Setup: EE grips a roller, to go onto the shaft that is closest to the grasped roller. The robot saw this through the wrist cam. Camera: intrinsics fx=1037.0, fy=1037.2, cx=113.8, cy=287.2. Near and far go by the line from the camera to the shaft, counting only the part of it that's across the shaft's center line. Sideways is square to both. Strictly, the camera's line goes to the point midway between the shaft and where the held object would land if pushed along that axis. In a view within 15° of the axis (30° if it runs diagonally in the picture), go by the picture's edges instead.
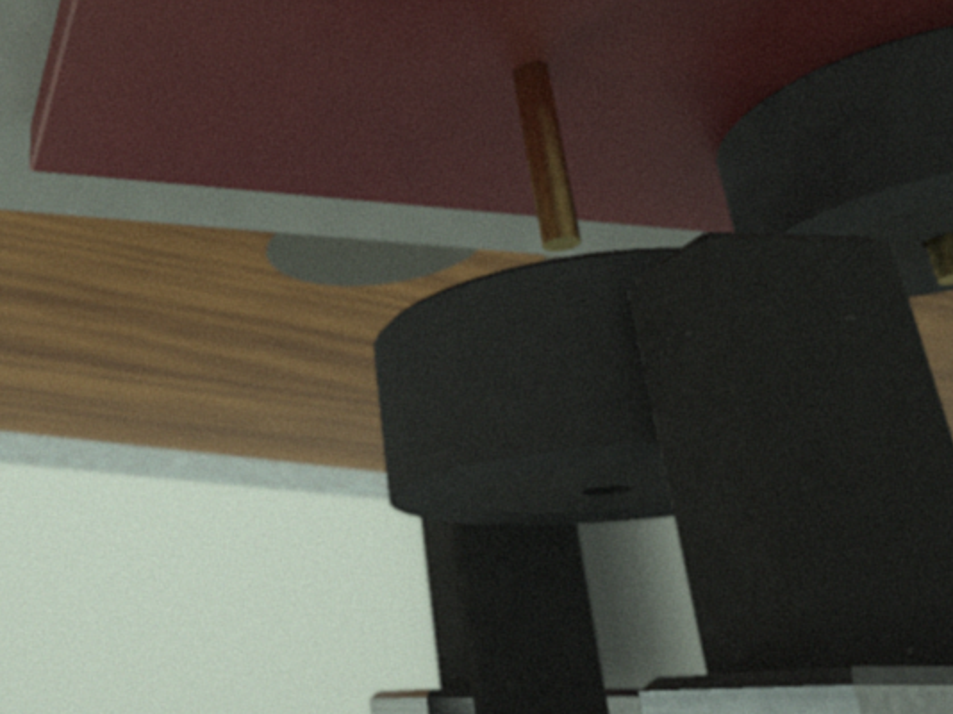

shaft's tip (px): [561, 244]
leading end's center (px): [576, 326]
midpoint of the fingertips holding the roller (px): [586, 362]
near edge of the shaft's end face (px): [560, 237]
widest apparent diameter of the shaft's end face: 40 px
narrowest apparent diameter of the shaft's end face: 14 px
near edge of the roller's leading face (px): [563, 253]
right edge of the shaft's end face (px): [581, 241]
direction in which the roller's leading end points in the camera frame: [0.00, -0.93, 0.38]
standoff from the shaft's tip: 10.0 mm
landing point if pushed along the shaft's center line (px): [561, 244]
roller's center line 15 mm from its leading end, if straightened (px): [601, 459]
